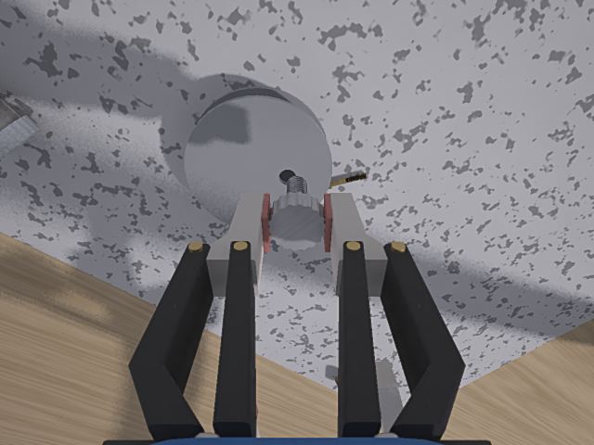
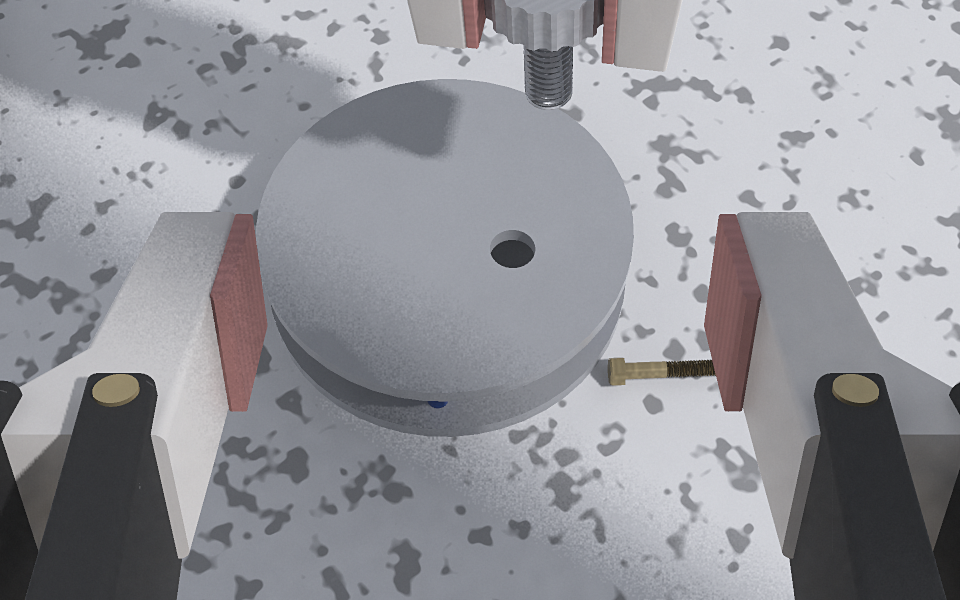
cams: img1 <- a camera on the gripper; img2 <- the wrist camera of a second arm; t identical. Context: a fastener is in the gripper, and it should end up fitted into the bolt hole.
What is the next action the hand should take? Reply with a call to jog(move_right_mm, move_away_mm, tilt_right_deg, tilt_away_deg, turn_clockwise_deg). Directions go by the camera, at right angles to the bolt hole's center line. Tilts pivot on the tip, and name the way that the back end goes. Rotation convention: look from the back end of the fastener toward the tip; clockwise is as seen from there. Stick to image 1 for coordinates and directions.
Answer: jog(-4.9, 15.2, 3, -1, 0)
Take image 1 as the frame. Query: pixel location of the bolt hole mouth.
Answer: (287, 177)
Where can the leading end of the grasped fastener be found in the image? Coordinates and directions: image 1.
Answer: (297, 184)
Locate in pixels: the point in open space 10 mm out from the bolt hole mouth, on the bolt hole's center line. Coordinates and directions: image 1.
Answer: (287, 185)
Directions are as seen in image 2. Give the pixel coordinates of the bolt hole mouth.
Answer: (512, 248)
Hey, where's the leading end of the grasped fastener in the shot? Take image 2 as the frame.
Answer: (548, 92)
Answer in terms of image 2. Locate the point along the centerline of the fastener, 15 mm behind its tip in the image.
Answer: (548, 42)
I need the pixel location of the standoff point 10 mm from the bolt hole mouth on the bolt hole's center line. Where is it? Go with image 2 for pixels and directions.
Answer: (513, 223)
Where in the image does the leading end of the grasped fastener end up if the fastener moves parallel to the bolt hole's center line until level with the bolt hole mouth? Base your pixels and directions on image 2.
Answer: (541, 196)
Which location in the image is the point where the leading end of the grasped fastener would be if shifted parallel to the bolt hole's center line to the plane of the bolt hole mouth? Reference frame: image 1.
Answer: (294, 153)
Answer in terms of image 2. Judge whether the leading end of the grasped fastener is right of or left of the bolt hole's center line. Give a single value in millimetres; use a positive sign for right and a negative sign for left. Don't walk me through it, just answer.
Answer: 6.1
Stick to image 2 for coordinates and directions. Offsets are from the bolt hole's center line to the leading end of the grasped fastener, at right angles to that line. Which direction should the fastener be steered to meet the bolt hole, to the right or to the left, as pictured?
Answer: It should be steered to the left.
